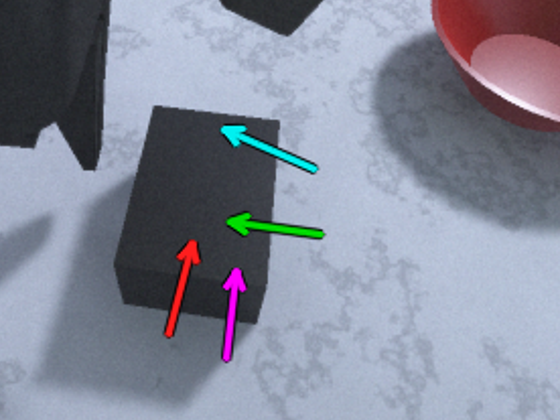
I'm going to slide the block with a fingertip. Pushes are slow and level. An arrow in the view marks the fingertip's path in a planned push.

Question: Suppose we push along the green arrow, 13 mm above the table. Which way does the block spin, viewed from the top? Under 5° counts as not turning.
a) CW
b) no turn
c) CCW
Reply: b
